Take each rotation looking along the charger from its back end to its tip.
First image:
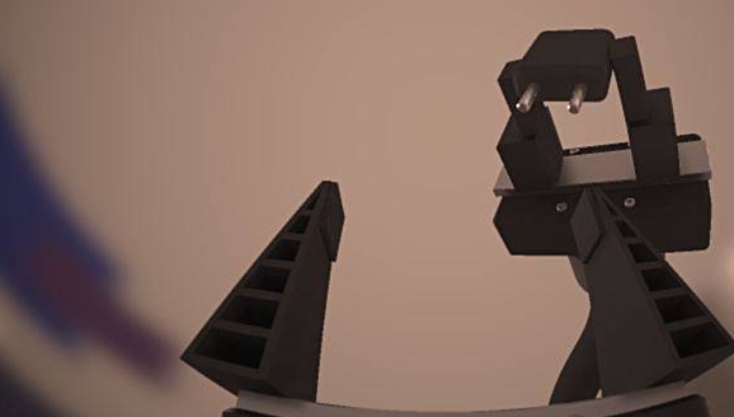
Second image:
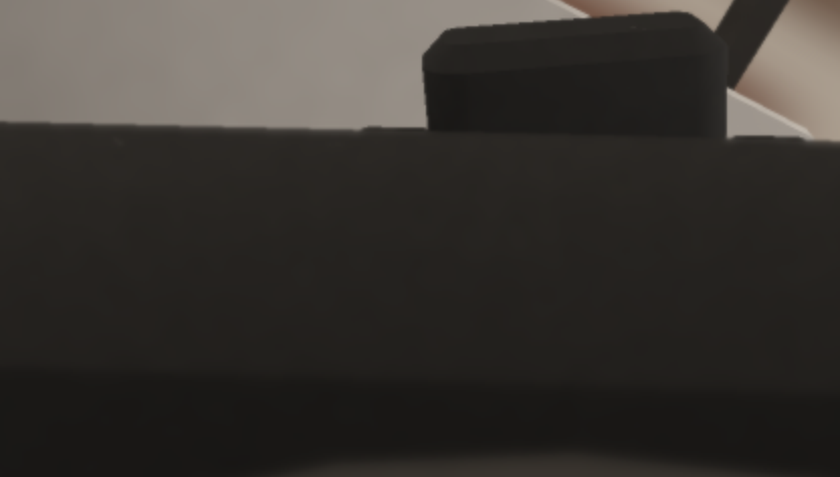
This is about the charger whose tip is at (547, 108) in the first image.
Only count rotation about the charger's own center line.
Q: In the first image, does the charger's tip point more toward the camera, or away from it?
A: toward
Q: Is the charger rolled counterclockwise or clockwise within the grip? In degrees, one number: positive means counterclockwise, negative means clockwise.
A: 9.6
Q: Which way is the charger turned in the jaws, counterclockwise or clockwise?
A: counterclockwise
